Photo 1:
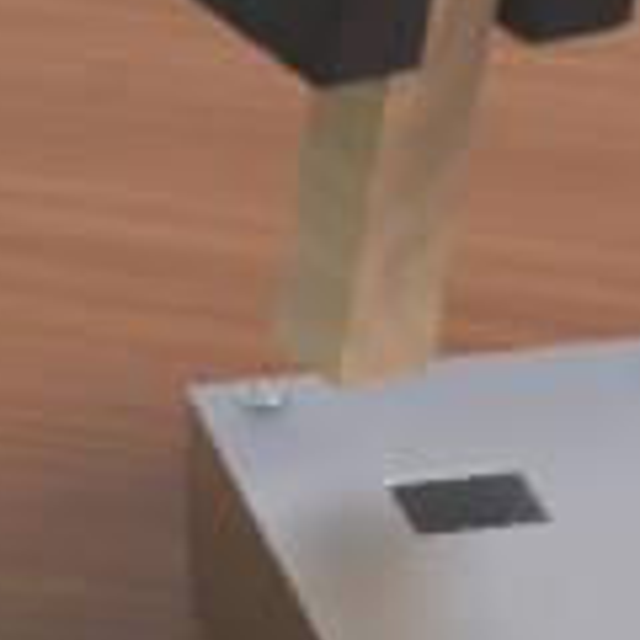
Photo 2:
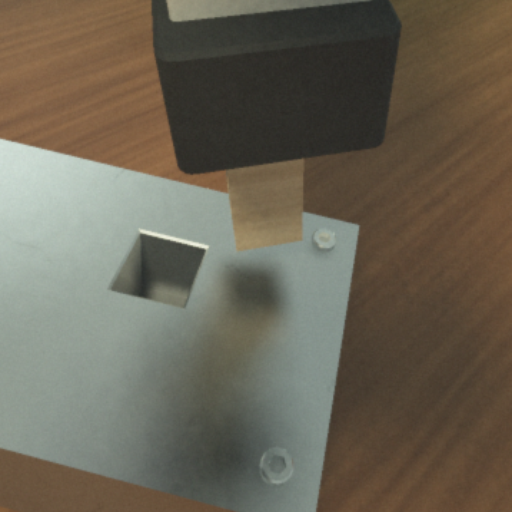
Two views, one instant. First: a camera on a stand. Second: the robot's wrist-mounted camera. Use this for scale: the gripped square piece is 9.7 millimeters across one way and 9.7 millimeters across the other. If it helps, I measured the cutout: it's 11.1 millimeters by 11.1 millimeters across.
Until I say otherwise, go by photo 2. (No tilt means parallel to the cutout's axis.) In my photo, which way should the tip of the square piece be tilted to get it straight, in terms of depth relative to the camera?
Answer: Toward the camera
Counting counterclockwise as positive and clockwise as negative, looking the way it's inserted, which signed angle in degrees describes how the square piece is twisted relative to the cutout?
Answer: 23°
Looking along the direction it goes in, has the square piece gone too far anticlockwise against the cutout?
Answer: Yes
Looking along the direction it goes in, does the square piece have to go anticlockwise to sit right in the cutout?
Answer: No
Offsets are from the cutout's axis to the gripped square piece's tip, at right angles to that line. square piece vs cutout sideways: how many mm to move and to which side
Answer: 15.2 mm, left
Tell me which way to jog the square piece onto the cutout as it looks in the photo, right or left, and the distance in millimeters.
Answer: Left, 15.2 millimeters
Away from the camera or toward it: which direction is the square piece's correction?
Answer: Toward the camera.
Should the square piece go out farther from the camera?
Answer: No
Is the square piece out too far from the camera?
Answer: Yes
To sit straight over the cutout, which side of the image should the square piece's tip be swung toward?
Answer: Left
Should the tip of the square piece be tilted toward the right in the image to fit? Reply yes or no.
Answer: no
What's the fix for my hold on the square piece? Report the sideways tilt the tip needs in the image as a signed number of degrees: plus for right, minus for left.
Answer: -8°
